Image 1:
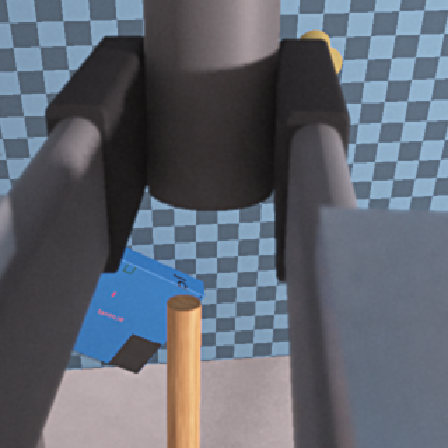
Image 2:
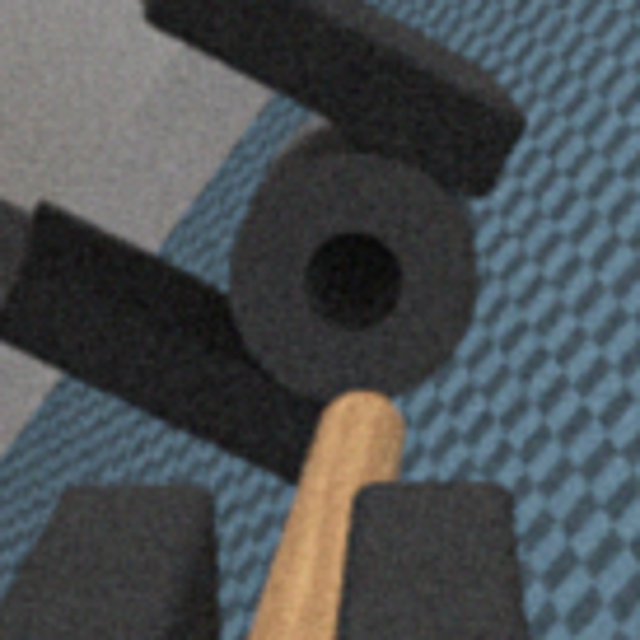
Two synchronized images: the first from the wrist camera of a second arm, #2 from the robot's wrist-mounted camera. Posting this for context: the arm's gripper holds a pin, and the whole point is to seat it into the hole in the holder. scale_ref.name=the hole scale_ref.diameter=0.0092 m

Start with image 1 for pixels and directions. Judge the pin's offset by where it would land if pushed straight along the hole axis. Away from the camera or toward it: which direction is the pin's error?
Away from the camera.
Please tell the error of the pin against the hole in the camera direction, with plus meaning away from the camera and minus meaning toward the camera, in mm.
+5.5 mm
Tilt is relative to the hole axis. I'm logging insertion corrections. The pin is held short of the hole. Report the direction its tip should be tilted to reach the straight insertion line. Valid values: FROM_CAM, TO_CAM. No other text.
TO_CAM
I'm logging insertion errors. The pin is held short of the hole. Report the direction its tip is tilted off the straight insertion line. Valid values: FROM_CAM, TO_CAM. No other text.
FROM_CAM
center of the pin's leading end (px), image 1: (183, 302)
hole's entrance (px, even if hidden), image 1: (210, 186)
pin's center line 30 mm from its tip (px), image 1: (183, 428)
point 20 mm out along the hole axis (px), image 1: (209, 284)
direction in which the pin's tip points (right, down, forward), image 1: [0.01, -0.97, -0.26]
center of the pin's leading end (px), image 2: (362, 434)
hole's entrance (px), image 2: (353, 281)
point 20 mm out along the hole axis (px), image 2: (345, 327)
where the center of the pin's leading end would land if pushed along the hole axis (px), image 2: (371, 360)
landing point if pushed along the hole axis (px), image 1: (183, 176)
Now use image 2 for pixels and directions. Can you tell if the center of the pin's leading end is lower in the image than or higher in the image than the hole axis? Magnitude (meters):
lower, 0.0072 m
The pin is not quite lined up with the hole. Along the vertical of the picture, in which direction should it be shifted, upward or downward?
Upward
